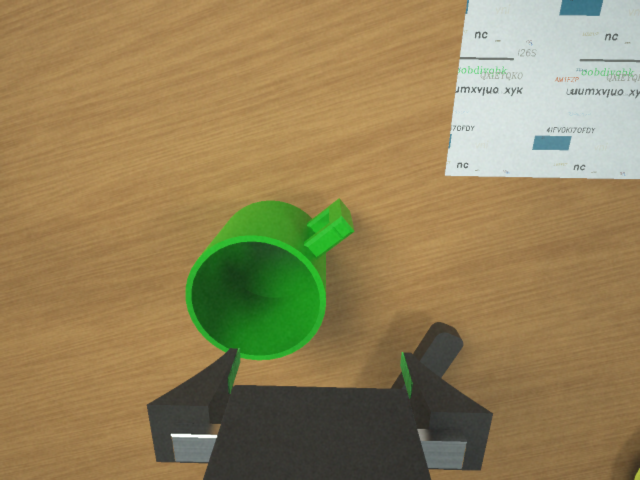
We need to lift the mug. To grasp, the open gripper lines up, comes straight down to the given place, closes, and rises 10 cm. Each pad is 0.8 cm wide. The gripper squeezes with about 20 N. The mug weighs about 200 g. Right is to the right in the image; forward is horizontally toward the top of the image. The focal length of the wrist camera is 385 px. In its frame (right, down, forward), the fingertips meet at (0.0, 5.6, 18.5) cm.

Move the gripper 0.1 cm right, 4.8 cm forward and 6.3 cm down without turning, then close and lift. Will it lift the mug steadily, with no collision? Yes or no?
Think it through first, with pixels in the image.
Open fingertips: (258, 219) and (389, 222)
Their height above the table: 5.5 cm
Way in: a finger hits the mug at (251, 235).
Answer: No
